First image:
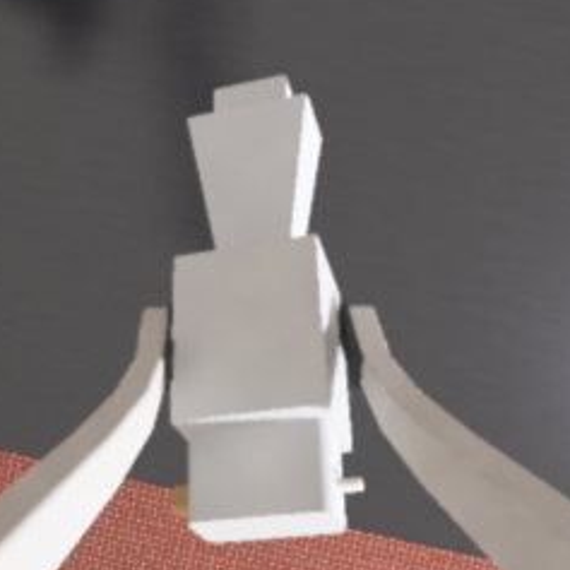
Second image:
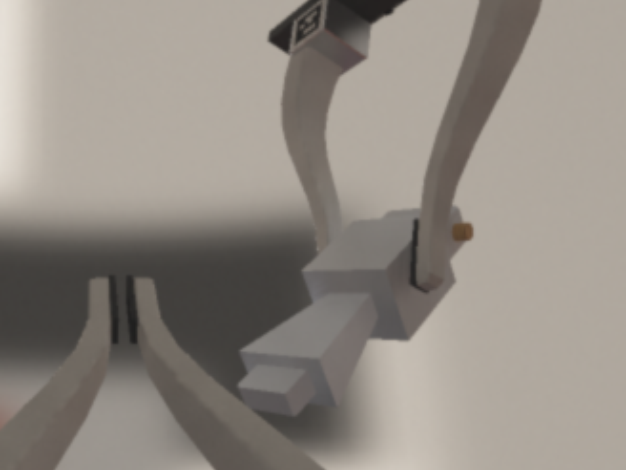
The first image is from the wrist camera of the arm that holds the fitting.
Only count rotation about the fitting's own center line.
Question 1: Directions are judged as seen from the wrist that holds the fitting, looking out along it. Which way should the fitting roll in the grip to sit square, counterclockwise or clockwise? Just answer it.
clockwise
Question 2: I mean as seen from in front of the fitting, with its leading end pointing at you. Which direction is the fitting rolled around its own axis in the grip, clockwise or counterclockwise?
clockwise
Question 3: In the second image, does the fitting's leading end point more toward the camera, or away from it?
toward
